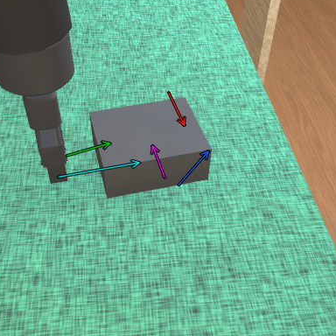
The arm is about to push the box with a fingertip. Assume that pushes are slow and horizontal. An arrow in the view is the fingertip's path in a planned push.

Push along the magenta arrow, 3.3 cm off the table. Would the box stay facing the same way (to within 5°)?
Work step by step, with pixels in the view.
The push goes from (164, 177) to (152, 145).
In the view, it goes mostly up.
The center of mass is at (148, 145). Projected to the push's height, it's at (147, 136).
The push's line passes through the center of mass.
Pushing up, through the center of mass, slides it with almost no turn.
Answer: Yes
